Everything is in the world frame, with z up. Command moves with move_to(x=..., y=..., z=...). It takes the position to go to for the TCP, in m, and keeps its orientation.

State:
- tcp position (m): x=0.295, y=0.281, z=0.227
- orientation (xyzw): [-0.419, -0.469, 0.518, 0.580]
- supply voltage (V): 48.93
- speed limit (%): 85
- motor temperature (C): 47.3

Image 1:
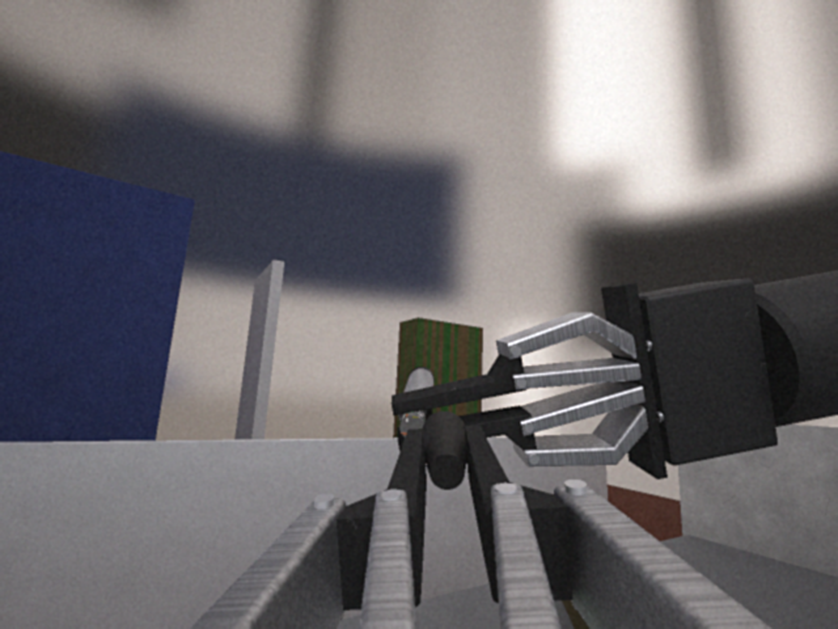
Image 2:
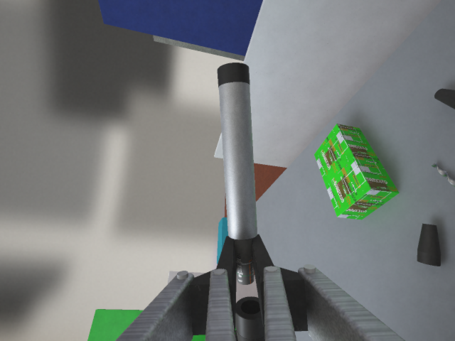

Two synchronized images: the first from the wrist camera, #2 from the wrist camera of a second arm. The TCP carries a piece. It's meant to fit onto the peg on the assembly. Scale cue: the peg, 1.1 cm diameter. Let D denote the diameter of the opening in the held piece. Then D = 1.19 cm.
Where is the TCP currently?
x=0.295, y=0.281, z=0.227
